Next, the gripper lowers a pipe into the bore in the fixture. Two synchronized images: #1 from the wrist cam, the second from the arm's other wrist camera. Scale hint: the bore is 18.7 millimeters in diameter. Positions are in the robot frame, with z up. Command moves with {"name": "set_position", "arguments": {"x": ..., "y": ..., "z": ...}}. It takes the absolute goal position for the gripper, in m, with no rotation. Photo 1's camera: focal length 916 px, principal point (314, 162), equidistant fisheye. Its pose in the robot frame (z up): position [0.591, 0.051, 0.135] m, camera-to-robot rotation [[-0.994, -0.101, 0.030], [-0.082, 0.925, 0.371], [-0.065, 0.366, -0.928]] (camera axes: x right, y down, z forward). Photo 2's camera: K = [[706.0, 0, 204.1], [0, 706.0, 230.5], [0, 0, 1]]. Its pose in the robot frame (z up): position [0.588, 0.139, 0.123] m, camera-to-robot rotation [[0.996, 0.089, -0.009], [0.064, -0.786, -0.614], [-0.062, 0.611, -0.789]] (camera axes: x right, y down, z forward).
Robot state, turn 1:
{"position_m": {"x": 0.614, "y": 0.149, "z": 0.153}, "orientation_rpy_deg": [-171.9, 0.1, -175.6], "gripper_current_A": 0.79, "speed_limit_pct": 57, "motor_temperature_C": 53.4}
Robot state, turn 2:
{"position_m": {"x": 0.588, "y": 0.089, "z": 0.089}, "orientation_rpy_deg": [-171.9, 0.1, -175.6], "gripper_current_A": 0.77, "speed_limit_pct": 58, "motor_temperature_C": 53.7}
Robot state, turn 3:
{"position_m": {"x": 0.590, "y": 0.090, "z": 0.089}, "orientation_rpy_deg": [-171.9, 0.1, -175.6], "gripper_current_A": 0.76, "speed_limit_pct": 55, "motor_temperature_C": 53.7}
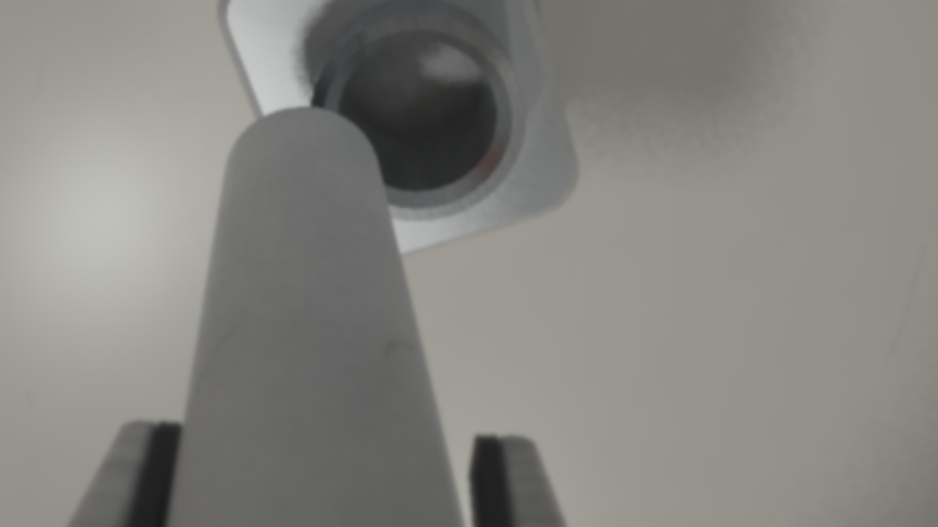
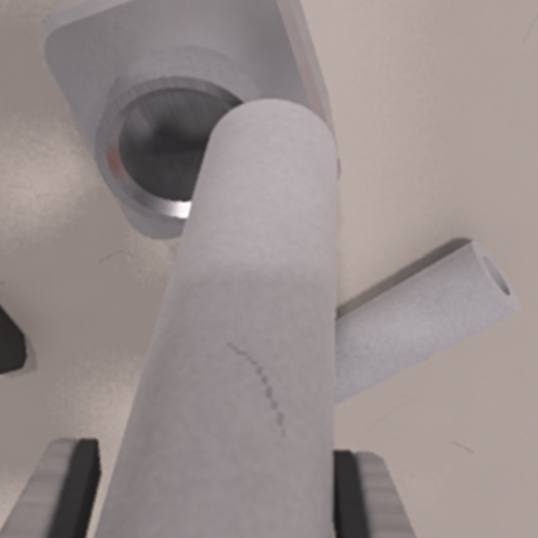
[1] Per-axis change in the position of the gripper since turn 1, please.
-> {"x": -0.024, "y": -0.059, "z": -0.064}
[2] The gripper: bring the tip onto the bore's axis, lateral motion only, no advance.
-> {"name": "set_position", "arguments": {"x": 0.578, "y": 0.084, "z": 0.089}}
